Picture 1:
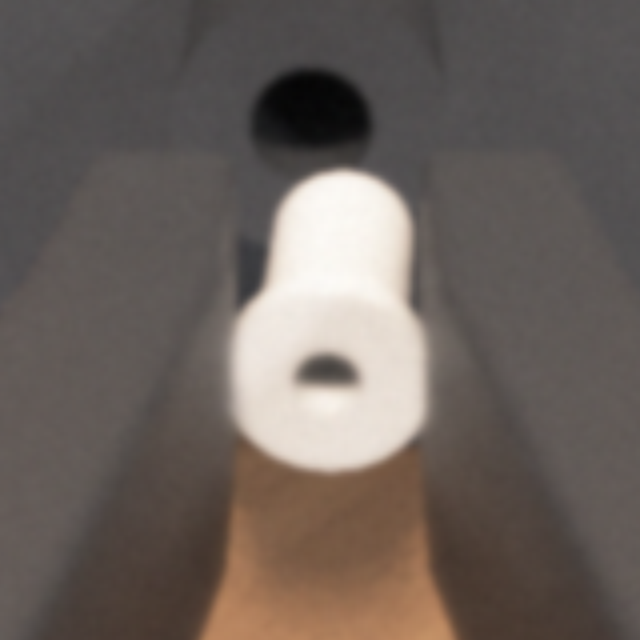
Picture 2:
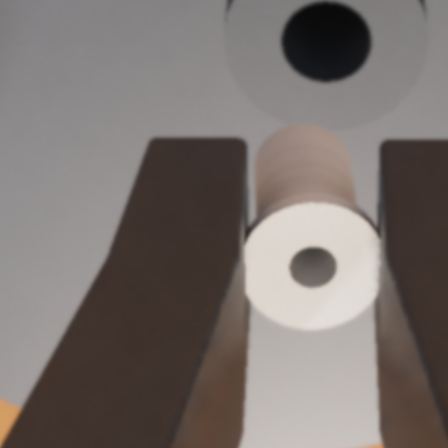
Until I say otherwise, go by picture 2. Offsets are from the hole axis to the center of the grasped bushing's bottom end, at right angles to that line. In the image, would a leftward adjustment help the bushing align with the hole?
No
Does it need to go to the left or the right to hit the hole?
right
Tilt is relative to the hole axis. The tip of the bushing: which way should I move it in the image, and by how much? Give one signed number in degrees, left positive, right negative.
-3°
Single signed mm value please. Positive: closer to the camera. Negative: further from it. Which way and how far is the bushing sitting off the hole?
-1.3
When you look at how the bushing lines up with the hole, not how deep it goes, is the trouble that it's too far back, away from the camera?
Yes
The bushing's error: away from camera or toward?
Away from the camera.
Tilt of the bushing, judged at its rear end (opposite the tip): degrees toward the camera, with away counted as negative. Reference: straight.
4°
